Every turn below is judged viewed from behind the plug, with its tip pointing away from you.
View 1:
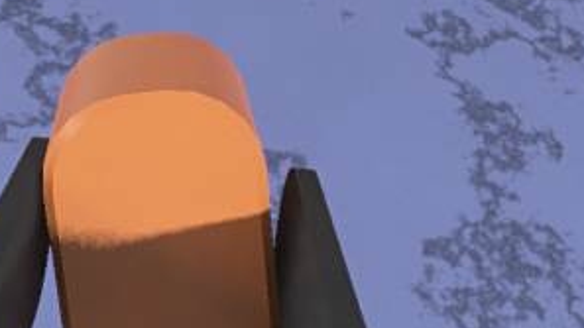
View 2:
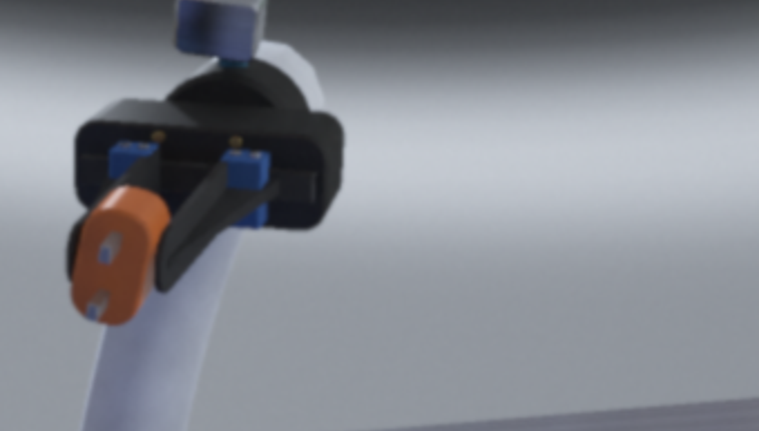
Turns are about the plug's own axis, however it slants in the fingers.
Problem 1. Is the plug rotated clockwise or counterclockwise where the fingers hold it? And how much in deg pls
Counterclockwise, 12°
